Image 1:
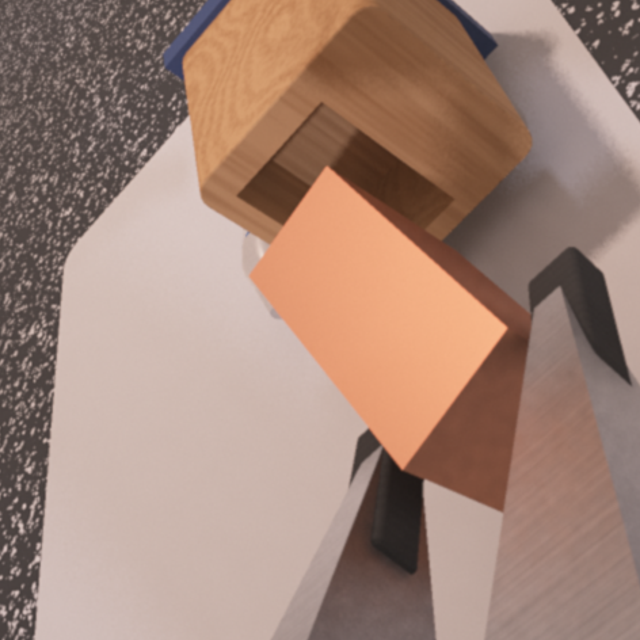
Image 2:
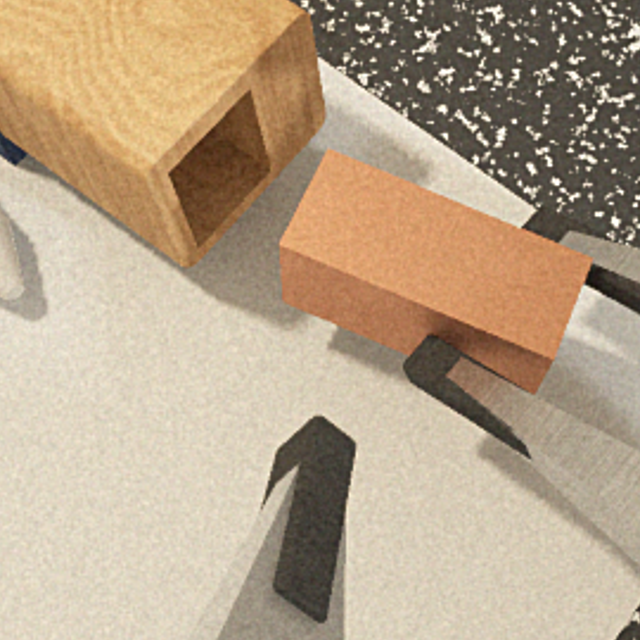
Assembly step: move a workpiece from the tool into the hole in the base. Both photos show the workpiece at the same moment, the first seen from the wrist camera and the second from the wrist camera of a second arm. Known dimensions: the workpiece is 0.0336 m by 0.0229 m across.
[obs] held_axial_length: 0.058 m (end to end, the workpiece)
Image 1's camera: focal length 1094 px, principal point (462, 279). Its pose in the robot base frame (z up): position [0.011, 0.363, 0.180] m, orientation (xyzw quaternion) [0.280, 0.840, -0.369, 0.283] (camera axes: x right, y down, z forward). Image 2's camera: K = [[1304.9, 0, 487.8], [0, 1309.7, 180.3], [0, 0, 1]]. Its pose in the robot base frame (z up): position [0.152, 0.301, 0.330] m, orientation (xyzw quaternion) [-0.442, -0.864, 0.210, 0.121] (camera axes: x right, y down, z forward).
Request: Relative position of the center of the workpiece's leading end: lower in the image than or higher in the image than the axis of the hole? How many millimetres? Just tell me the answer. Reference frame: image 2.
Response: 0.1 mm higher
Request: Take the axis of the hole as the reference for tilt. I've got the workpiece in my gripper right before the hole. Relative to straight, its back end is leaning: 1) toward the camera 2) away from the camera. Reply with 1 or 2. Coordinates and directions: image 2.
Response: 2
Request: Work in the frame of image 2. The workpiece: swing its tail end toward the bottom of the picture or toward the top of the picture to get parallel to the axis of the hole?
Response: down
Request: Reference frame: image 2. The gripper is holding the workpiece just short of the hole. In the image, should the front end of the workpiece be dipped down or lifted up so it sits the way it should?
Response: up
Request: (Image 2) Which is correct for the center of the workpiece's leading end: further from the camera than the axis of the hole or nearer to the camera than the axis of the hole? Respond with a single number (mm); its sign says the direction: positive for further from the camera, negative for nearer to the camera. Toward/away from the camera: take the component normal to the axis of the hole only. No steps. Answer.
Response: -2.9
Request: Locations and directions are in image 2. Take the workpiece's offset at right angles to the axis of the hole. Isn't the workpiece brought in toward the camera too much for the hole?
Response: Yes
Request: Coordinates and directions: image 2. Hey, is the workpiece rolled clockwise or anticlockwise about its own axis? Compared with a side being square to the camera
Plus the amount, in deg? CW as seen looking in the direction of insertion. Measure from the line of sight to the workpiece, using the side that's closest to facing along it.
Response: 21 degrees clockwise
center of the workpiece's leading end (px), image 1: (357, 262)
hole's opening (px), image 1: (348, 197)
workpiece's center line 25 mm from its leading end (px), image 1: (423, 328)
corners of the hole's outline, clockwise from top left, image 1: (321, 101), (455, 199), (372, 282), (235, 196)
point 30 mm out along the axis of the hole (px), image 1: (378, 287)
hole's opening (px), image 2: (223, 171)
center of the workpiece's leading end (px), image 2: (304, 228)
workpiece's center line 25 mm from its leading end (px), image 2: (414, 274)
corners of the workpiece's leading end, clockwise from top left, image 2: (328, 148), (326, 214), (282, 302), (278, 244)
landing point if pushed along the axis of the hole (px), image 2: (218, 168)
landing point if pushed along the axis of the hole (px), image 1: (335, 193)
